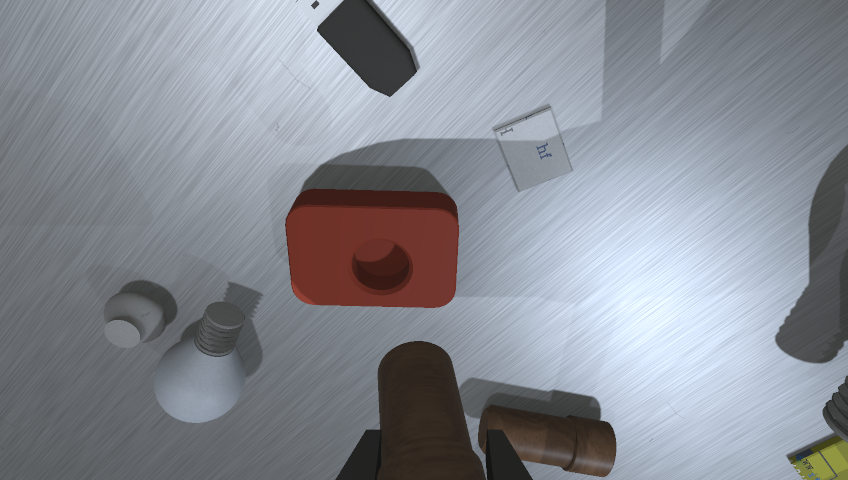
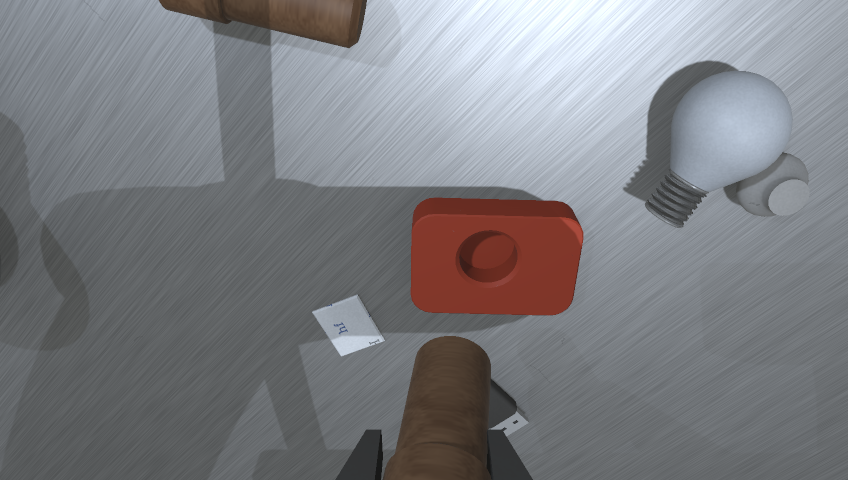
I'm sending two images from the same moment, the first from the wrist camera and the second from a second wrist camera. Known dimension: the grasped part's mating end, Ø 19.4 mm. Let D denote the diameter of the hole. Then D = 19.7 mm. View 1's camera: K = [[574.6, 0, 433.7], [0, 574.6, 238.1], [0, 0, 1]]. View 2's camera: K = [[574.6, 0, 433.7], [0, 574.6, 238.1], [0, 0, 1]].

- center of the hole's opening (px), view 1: (380, 267)
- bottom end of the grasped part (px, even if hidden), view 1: (414, 367)
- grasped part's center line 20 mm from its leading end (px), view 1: (422, 422)
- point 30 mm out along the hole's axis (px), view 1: (371, 320)
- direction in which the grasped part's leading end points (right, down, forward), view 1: [-0.12, -0.43, 0.89]
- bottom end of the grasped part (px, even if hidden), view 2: (453, 360)
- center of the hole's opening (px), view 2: (488, 259)
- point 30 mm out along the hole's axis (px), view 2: (497, 311)
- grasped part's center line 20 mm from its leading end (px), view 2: (445, 420)
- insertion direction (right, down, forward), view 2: [0.00, -0.47, 0.88]
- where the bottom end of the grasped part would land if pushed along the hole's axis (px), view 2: (449, 260)
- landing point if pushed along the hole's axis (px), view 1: (419, 266)
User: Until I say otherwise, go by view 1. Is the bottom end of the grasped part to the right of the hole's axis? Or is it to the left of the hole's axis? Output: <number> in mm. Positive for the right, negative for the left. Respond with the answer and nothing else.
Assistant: 13.2
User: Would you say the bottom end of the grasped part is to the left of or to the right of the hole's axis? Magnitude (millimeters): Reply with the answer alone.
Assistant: right, 13.2 mm
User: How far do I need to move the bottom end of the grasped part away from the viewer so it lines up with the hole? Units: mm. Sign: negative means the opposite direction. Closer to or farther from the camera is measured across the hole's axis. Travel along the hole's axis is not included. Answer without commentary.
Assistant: 1.9
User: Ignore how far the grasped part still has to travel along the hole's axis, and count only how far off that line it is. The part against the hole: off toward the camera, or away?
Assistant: toward the camera
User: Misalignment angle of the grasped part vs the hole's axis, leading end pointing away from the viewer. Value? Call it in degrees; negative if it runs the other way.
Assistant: 3
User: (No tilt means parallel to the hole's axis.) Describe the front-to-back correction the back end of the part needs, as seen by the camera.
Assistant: Leaning away from the camera
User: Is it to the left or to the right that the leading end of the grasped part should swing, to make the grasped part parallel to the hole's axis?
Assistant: right
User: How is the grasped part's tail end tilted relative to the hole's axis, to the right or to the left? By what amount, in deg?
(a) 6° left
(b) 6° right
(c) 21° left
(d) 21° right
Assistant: b
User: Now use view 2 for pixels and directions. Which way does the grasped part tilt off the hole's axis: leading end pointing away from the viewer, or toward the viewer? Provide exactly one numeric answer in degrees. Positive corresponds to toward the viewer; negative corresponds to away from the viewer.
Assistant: 1
